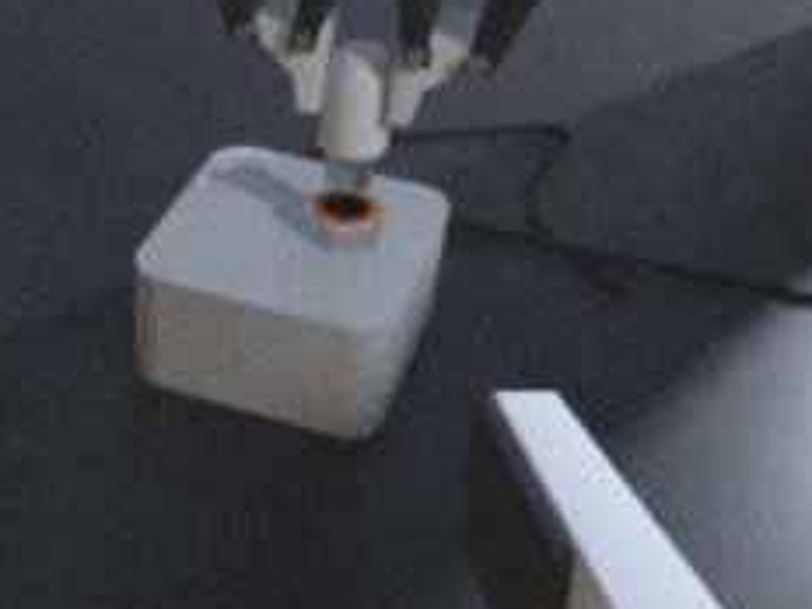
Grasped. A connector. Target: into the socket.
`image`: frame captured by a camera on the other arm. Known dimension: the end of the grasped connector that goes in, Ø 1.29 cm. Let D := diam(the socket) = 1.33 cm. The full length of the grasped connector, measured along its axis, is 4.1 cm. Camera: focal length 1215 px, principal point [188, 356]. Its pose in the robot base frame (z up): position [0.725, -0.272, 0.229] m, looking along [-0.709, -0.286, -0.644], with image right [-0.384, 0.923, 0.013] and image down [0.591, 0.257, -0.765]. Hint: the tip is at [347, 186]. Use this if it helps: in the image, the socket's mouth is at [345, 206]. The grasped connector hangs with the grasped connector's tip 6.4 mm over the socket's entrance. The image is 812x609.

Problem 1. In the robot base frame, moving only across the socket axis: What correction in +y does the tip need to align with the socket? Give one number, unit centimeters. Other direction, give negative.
0.01

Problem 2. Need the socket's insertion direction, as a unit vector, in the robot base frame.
[0.00, 0.00, -1.00]

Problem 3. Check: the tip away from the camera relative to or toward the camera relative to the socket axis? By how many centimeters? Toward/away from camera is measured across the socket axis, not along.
away, 0.02 cm

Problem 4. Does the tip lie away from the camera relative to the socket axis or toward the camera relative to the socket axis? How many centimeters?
away, 0.02 cm

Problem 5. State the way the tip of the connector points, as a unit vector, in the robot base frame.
[0.00, 0.00, -1.00]

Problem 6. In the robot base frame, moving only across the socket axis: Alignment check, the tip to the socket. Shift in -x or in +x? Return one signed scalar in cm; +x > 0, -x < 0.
0.01
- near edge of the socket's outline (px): [344, 219]
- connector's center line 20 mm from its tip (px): [355, 122]
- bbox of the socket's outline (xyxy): [321, 193, 369, 219]
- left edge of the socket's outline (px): [321, 204]
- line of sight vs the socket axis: 57°
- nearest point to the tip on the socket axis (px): [347, 186]
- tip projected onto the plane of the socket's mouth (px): [345, 206]
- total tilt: 0°
